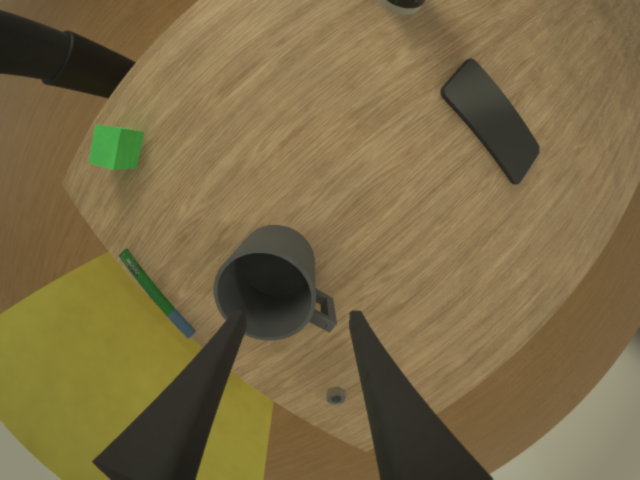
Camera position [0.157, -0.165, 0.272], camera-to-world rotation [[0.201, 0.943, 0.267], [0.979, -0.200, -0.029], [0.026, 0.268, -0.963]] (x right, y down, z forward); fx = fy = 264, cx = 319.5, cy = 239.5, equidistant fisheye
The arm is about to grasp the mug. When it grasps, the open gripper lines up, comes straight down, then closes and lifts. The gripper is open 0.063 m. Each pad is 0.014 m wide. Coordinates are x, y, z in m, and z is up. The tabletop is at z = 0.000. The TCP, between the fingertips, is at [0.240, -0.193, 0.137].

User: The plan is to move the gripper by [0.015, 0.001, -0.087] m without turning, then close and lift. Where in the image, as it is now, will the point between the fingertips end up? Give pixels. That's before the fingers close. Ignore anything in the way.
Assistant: [306, 281]

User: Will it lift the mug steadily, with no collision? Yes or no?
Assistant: Yes
